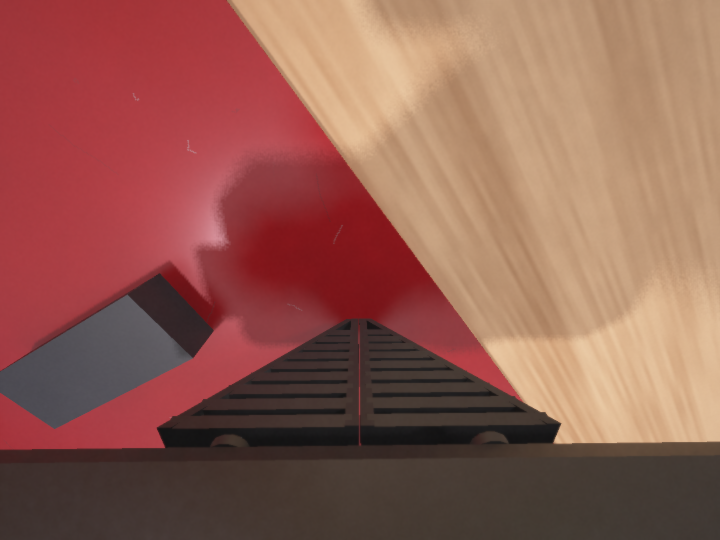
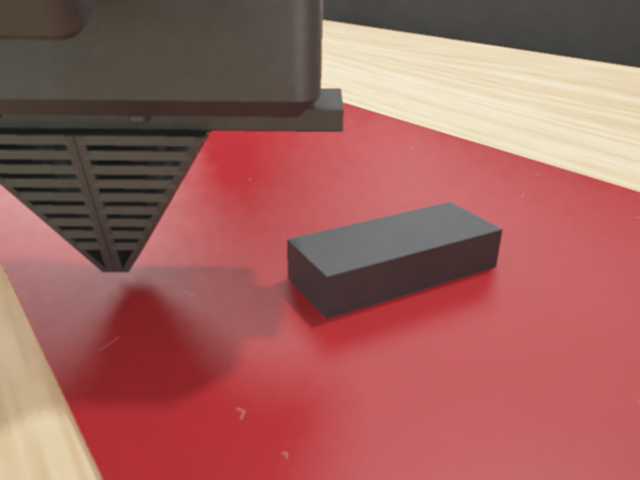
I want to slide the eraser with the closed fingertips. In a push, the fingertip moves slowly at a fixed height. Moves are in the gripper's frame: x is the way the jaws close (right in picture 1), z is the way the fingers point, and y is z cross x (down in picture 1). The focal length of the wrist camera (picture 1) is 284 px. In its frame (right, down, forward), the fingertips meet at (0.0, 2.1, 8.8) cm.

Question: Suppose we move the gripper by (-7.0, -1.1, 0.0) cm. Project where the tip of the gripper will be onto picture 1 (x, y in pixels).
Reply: (118, 309)

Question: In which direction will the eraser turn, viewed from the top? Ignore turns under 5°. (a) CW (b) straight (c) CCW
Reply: c
